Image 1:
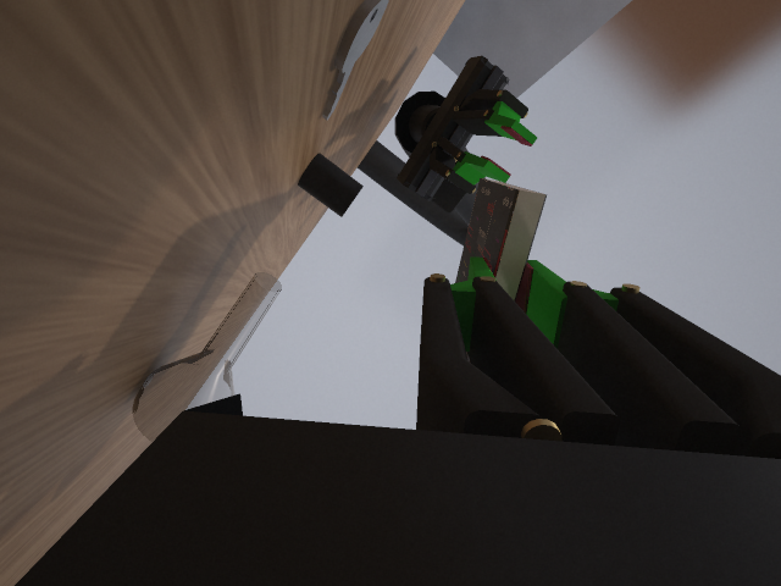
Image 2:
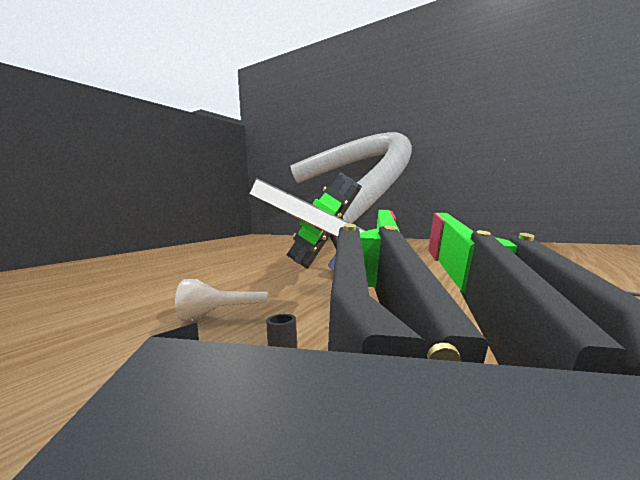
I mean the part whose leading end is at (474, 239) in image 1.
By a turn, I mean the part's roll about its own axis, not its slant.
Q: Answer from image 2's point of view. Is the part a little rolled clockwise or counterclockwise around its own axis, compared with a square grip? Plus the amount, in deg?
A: 8 degrees counterclockwise
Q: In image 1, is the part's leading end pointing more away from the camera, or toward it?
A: away
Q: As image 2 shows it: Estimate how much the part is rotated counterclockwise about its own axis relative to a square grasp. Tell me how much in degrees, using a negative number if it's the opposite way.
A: 8
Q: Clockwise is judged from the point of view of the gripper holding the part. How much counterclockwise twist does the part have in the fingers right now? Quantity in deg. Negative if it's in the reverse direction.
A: -8
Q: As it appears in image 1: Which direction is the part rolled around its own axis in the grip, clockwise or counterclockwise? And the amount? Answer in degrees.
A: 8 degrees clockwise
